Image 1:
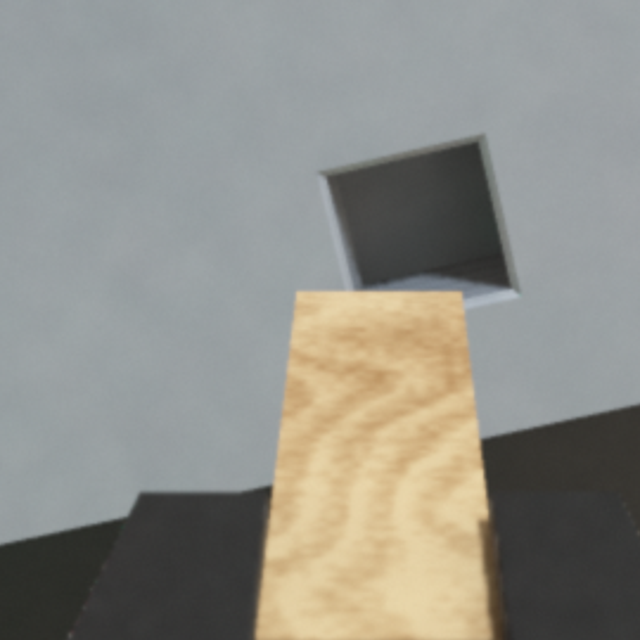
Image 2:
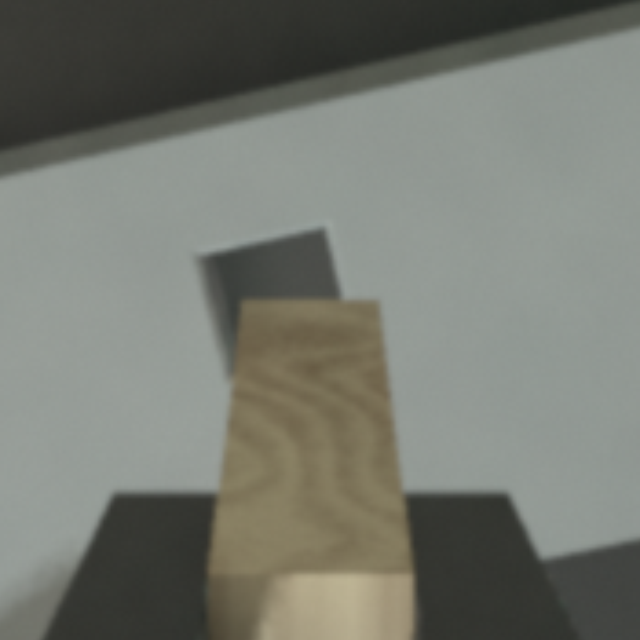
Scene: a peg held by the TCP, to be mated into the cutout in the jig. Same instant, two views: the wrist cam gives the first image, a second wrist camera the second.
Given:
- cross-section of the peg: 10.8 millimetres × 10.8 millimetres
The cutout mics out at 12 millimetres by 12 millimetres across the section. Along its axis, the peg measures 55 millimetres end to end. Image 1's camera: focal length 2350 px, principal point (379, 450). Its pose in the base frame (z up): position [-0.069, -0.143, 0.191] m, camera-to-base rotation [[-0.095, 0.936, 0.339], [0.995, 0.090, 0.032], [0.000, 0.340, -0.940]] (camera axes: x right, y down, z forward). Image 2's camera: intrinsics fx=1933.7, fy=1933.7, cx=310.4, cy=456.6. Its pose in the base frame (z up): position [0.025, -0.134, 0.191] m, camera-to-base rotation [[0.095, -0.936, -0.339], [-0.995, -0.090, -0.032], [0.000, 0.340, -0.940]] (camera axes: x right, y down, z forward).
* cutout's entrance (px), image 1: (419, 235)
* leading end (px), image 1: (379, 370)
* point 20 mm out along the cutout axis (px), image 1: (424, 309)
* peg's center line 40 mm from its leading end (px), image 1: (379, 614)
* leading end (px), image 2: (310, 364)
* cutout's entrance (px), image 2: (277, 303)
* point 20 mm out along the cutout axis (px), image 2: (273, 366)
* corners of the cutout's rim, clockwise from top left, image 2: (199, 256), (325, 227), (354, 349), (231, 376)
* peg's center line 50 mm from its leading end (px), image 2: (310, 628)
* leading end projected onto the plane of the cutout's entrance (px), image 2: (310, 280)
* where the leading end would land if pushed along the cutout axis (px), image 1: (379, 263)
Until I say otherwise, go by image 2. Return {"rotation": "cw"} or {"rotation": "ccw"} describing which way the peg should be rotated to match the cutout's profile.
{"rotation": "ccw"}
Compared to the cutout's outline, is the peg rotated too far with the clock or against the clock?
with
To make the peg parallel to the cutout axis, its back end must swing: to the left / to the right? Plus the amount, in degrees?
0°
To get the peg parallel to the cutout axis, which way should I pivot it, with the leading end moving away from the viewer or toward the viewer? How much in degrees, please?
0°
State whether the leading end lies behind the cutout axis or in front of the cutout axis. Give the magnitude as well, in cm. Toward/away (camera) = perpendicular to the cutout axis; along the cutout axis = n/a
in front, 0.23 cm
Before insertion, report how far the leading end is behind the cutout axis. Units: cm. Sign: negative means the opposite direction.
-0.23
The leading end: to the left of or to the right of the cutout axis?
right
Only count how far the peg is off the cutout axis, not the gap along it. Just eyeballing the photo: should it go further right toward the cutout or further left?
It should go further left.
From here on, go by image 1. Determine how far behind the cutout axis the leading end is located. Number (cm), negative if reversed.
0.21
